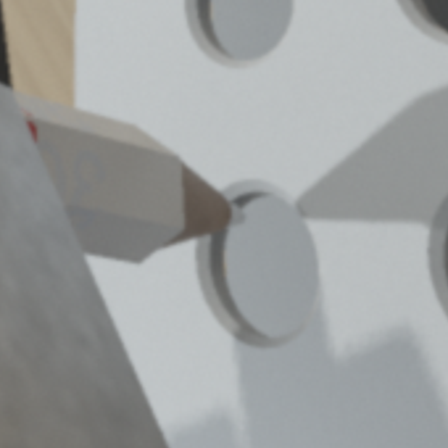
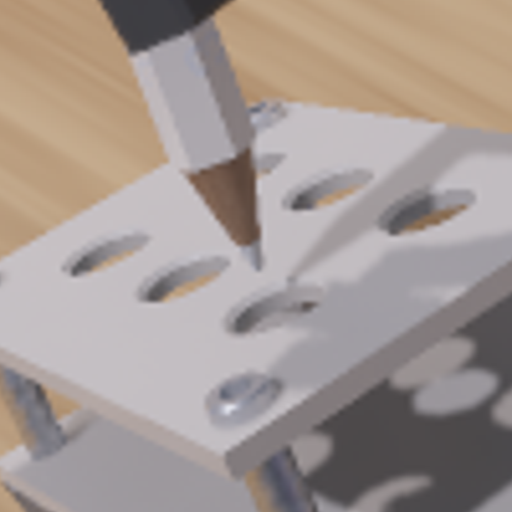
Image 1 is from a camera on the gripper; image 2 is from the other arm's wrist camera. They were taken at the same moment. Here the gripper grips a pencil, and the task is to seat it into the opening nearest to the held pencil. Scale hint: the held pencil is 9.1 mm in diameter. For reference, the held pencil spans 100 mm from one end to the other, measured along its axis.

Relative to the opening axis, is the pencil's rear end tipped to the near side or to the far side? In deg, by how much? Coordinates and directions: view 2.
0 degrees
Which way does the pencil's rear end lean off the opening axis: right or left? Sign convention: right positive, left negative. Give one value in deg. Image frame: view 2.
3
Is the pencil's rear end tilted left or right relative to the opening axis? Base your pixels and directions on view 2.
Right
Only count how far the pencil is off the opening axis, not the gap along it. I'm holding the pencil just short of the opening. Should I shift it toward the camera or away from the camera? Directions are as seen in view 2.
I should shift it toward the camera.
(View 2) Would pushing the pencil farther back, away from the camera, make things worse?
Yes
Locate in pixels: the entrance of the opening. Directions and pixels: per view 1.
(256, 260)
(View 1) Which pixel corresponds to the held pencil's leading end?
(240, 217)
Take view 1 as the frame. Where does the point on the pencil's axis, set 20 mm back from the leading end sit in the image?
(77, 178)
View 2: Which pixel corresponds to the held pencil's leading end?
(259, 269)
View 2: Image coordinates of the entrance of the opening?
(275, 304)
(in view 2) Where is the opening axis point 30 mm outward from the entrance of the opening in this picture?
(159, 35)
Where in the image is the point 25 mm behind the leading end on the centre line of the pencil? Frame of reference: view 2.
(173, 43)
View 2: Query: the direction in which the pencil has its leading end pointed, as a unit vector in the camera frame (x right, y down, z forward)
[0.33, 0.91, 0.24]
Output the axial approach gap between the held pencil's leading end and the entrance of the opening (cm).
0.3 cm
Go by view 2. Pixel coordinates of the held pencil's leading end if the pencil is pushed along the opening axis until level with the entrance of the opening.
(270, 295)
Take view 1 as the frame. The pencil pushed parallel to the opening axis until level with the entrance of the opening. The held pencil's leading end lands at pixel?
(263, 222)
